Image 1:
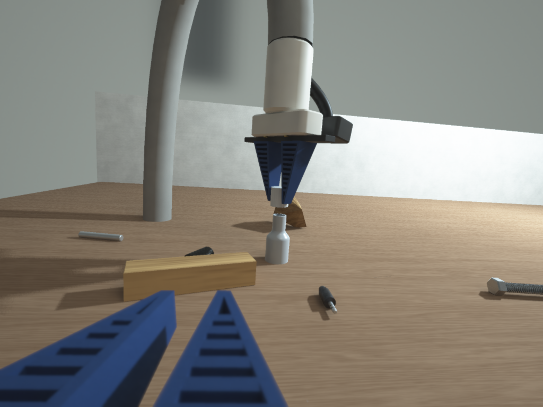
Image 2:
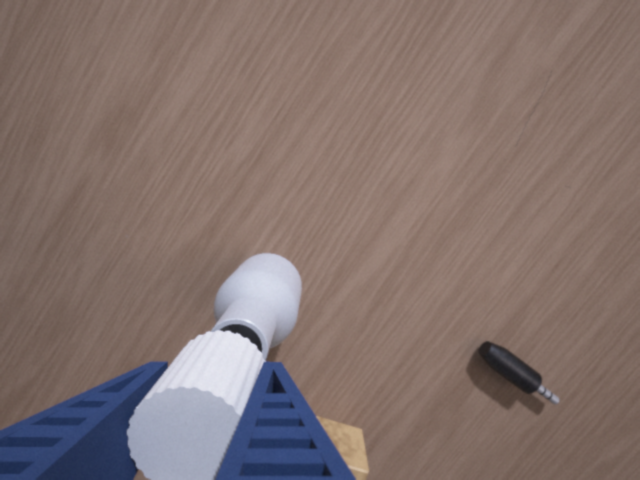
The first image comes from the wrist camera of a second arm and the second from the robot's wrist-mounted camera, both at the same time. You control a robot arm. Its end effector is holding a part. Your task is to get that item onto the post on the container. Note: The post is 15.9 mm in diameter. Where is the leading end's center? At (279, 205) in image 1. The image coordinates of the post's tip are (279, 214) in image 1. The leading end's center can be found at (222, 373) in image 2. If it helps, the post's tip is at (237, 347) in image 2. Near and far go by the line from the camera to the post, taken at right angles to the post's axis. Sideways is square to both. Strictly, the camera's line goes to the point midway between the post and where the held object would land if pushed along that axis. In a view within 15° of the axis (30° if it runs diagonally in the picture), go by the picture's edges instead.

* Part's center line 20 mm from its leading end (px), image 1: (280, 189)
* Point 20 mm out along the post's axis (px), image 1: (280, 198)
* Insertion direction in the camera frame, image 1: [-0.07, 0.99, 0.15]
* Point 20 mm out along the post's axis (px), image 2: (215, 391)
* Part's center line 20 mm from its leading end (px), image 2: (192, 433)
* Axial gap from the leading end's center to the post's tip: 11 mm
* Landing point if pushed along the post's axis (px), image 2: (233, 351)
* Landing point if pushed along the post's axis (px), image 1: (278, 214)
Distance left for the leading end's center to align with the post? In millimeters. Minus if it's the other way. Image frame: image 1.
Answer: -1
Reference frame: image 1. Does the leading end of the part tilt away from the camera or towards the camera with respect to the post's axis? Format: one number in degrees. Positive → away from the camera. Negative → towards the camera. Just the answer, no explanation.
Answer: 1
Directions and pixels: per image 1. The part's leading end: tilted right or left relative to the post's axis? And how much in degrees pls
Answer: Right, 1°
